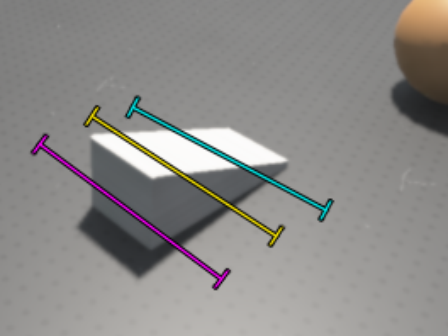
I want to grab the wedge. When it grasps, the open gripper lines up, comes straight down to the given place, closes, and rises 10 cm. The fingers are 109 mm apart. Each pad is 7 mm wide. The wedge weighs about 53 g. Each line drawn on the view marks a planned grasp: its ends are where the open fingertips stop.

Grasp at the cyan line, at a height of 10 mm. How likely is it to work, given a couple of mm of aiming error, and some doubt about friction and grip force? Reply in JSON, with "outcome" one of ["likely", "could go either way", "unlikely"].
{"outcome": "likely"}
